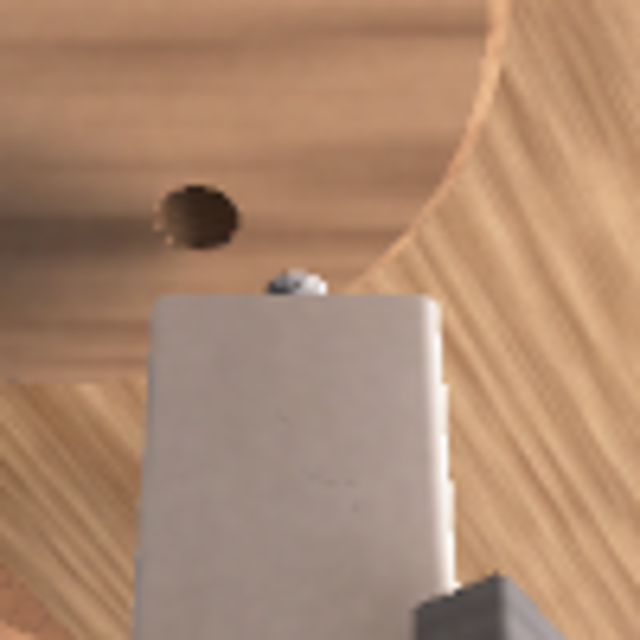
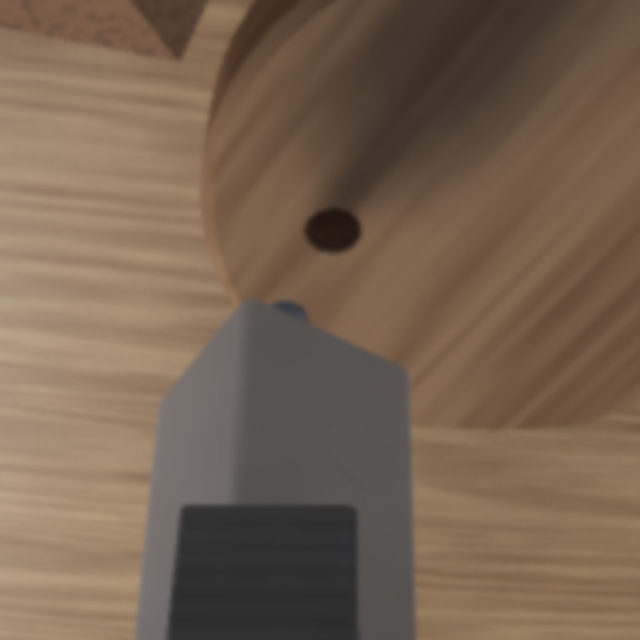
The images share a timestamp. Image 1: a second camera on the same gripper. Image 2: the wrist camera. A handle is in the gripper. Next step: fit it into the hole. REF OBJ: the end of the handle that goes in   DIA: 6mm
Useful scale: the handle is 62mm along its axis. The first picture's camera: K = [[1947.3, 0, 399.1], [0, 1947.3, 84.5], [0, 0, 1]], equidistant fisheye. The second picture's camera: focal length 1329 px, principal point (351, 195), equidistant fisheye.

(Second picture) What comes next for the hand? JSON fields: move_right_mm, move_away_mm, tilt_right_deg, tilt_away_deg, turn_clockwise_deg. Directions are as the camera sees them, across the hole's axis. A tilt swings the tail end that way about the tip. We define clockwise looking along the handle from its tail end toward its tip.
{"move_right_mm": 6.1, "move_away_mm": -7.2, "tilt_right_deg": 0, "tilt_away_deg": 0, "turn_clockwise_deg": 0}
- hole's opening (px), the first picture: (197, 219)
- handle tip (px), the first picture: (296, 294)
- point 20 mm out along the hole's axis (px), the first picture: (189, 362)
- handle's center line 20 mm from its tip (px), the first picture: (295, 450)
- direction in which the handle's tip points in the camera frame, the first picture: [-0.04, -0.57, 0.82]
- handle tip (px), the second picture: (285, 315)
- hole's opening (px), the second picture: (333, 231)
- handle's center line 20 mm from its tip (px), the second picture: (280, 428)
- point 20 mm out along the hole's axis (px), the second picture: (333, 336)
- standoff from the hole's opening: 9 mm
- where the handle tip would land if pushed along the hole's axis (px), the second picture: (287, 269)
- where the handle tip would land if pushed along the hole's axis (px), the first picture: (295, 232)

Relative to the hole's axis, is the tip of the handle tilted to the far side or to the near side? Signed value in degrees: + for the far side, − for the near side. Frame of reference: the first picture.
0
